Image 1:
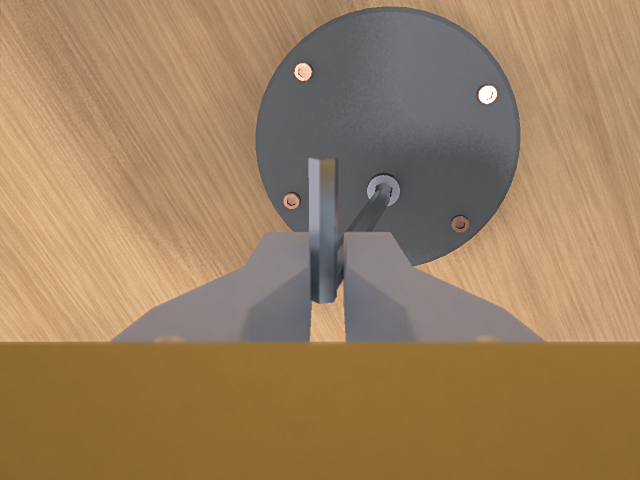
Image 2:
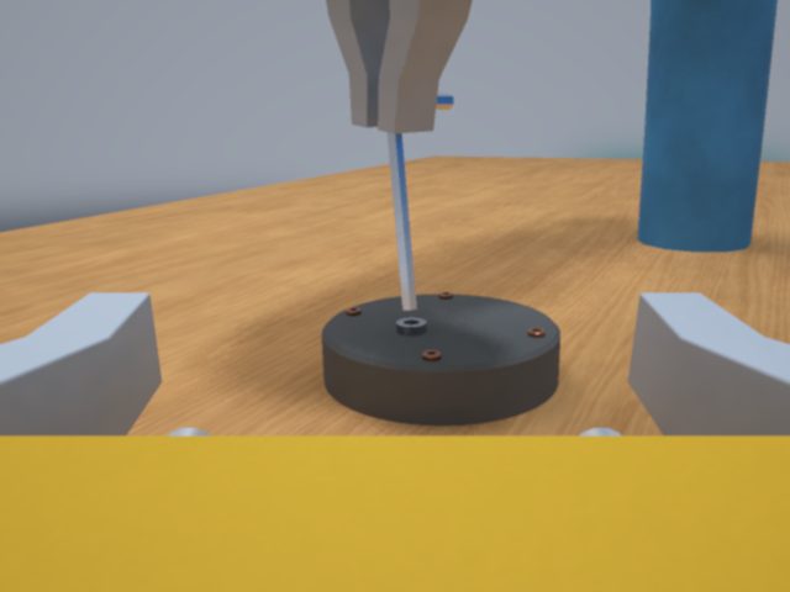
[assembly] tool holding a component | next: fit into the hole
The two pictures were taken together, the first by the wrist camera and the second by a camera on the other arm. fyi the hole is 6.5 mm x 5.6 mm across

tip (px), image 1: (382, 196)
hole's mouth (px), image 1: (383, 191)
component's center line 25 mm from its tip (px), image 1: (368, 217)
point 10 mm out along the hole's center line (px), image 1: (383, 199)
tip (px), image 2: (409, 310)
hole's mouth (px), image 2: (411, 322)
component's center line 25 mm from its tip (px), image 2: (403, 240)
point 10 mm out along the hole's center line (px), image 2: (411, 295)
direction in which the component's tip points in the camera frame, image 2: [0.09, 0.99, 0.13]
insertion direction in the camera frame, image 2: [0.02, 0.96, 0.27]
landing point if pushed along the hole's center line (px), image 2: (409, 322)
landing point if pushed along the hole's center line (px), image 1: (382, 192)
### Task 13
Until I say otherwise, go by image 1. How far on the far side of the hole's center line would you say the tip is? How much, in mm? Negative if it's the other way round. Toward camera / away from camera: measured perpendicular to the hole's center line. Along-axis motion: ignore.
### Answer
1
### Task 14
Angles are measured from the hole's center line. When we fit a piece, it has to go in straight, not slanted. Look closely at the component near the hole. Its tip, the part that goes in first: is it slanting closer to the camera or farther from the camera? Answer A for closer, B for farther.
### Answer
B
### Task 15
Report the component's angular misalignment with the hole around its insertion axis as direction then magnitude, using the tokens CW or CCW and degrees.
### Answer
CCW 6
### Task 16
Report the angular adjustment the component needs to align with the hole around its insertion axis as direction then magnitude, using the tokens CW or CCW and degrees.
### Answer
CW 6
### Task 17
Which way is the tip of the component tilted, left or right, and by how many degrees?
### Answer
Right, 9 degrees
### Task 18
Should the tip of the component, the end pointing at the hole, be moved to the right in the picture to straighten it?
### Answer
No
